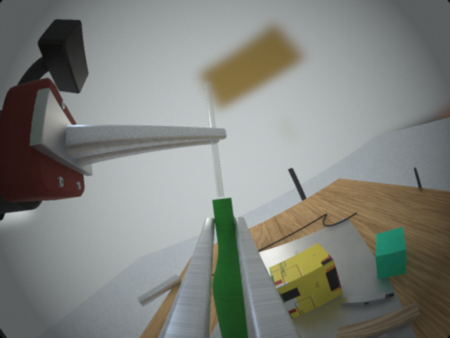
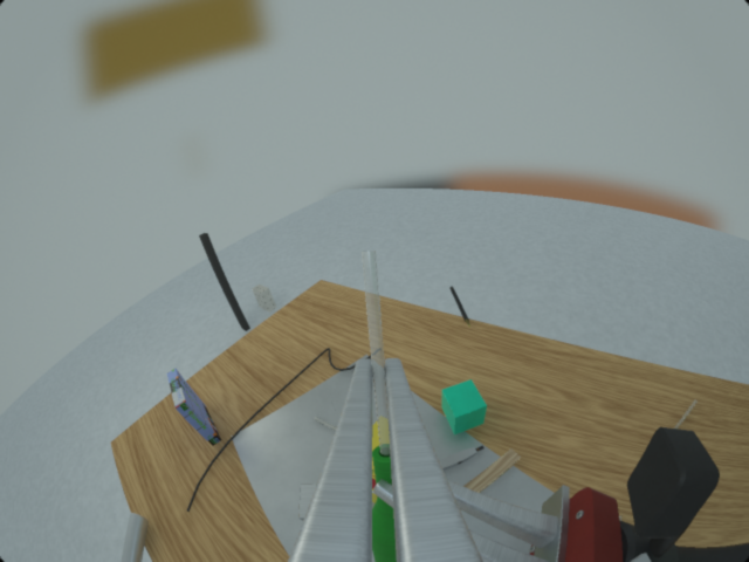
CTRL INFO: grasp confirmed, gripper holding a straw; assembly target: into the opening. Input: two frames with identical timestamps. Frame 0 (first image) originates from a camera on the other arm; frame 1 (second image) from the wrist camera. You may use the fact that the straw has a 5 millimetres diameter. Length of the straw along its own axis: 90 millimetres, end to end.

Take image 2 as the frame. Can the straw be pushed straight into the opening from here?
Yes. It's lined up and straight, so guide it straight in.

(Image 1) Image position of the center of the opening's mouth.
[221, 198]

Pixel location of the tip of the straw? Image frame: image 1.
[220, 196]

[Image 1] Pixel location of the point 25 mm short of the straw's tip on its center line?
[216, 160]

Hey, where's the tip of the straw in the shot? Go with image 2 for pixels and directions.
[385, 451]

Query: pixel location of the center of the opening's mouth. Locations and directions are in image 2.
[386, 452]

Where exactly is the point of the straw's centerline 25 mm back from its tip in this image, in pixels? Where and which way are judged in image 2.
[382, 409]

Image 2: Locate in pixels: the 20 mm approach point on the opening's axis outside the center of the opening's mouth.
[383, 420]

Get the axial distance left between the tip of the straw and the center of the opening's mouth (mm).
1.3 mm

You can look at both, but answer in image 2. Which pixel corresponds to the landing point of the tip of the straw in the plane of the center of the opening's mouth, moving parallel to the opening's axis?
[386, 453]

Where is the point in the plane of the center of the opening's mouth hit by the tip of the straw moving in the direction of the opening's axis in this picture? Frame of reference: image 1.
[220, 198]
